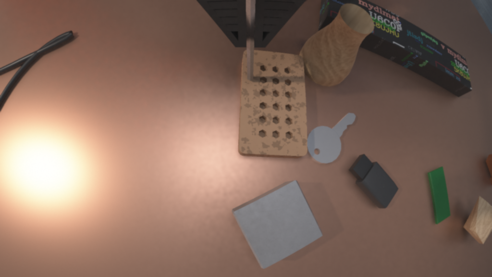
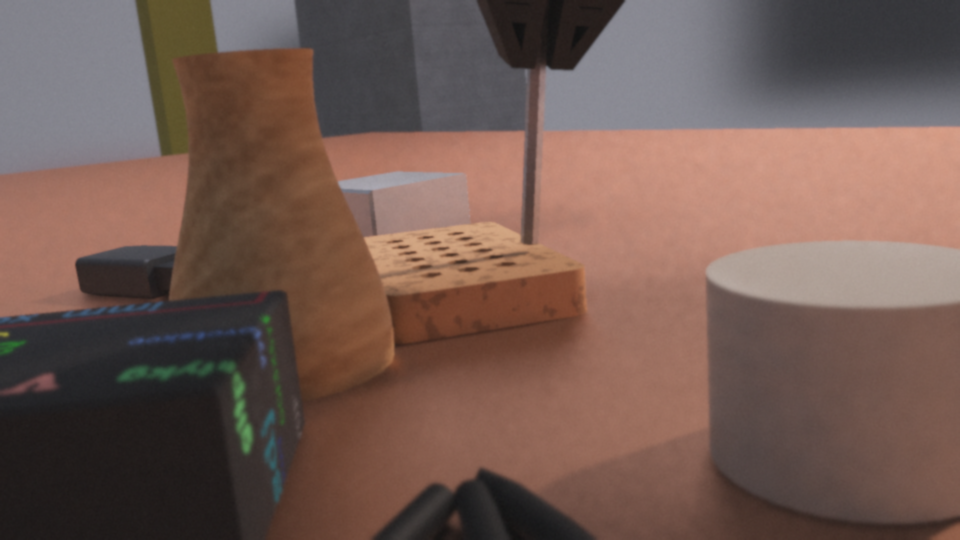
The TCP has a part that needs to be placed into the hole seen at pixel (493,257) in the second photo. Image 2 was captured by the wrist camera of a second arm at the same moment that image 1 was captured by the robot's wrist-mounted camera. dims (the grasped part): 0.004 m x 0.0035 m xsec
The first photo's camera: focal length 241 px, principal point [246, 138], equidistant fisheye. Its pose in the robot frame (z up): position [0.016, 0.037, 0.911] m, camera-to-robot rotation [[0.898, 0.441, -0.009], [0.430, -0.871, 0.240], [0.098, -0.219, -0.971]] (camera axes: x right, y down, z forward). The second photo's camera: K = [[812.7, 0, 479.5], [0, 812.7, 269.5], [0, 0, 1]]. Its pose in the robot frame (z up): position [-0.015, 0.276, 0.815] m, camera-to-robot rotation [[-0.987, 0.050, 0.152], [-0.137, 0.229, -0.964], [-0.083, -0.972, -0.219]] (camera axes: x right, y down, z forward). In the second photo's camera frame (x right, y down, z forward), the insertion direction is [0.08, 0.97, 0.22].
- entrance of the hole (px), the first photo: [263, 79]
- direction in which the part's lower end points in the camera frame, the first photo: [0.01, 0.24, 0.97]
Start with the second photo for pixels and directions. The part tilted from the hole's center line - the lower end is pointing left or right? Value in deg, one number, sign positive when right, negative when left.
-6
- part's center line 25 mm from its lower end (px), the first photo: [250, 55]
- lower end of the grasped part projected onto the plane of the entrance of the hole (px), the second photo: [529, 251]
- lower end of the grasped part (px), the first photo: [250, 78]
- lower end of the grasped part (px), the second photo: [529, 243]
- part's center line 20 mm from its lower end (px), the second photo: [533, 150]
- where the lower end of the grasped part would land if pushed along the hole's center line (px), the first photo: [249, 79]
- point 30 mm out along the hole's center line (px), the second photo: [482, 115]
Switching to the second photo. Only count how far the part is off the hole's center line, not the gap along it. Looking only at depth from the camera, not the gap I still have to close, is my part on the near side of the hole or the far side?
It's on the far side.
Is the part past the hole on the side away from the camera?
Yes
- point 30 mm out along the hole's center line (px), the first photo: [273, 53]
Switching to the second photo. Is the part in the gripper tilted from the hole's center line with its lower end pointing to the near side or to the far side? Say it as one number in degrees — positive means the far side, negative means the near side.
-1
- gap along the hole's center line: 2 mm
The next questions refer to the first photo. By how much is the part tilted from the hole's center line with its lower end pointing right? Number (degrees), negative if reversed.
+6
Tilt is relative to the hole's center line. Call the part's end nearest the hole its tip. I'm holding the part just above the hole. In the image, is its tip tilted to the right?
Yes
